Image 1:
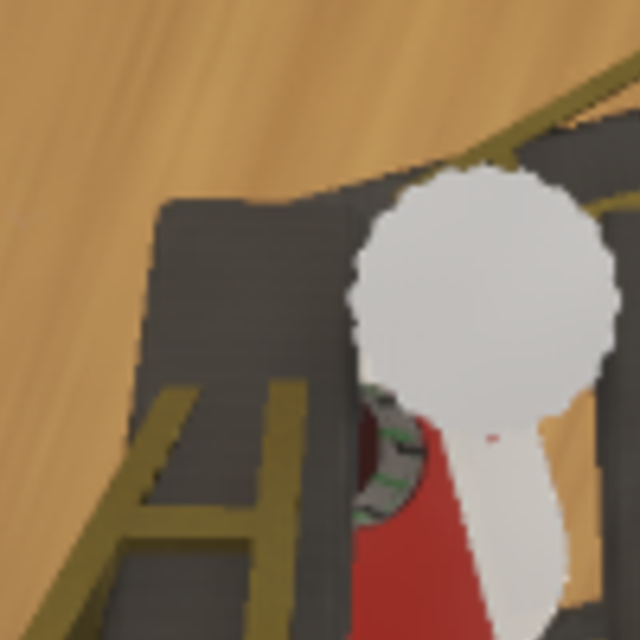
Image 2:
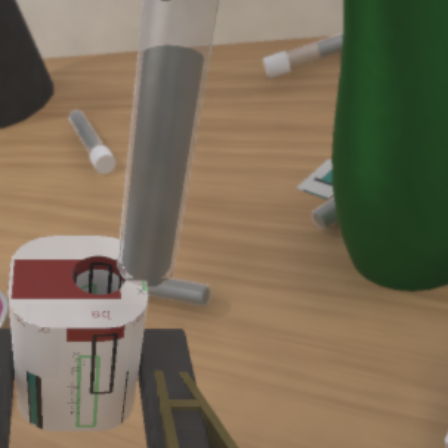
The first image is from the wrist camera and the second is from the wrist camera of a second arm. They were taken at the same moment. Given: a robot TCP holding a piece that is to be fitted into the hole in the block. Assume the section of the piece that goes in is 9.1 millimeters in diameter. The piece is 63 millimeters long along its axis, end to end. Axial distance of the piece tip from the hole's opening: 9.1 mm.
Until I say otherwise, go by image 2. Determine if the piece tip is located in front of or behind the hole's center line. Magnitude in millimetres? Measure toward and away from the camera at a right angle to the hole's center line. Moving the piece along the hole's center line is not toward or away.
in front, 7 mm

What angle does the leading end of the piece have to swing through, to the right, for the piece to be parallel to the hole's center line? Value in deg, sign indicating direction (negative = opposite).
1

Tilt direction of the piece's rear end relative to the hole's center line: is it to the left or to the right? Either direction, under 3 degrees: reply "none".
none

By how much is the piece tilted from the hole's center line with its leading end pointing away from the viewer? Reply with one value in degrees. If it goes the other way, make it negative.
-7

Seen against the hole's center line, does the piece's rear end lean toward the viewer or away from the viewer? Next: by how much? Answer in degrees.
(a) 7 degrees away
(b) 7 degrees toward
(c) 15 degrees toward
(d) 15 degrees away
a
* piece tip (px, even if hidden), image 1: (463, 322)
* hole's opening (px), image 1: (355, 455)
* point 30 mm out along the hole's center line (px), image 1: (408, 469)
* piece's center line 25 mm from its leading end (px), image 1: (469, 316)
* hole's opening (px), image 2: (99, 274)
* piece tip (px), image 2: (145, 270)
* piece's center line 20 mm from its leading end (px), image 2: (159, 160)
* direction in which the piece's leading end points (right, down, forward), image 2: [-0.03, 0.79, 0.61]
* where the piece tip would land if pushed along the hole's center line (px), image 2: (140, 308)
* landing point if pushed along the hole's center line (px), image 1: (444, 325)
